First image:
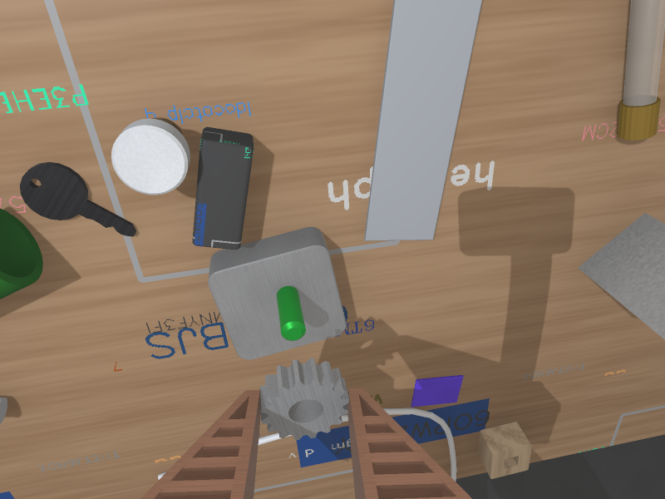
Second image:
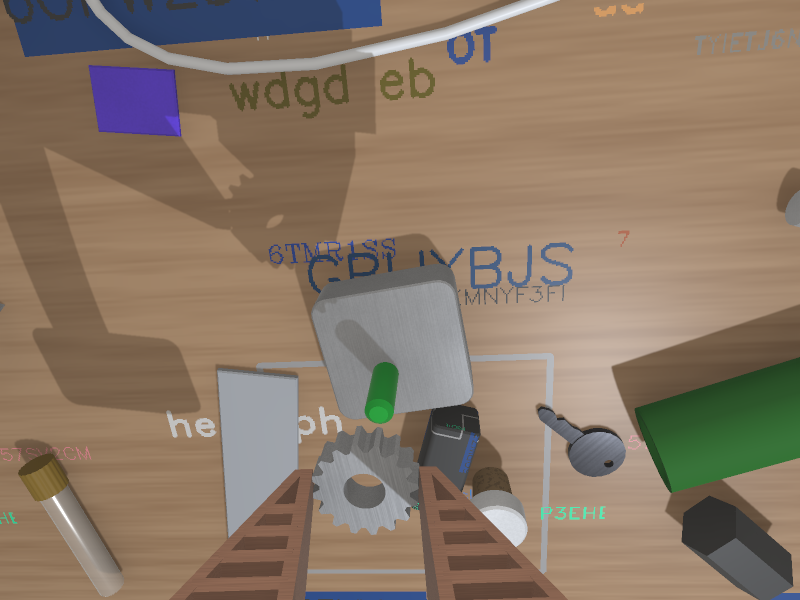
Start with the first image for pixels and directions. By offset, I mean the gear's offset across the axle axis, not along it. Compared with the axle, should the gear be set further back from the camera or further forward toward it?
Further forward
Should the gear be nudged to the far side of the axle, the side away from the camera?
No
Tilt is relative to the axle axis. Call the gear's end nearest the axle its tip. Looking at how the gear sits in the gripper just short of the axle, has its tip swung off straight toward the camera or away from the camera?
Its tip has swung 3° toward the camera.
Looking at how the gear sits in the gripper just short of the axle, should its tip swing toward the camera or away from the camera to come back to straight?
Its tip should swing 3° away from the camera.
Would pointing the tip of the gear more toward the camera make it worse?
Yes
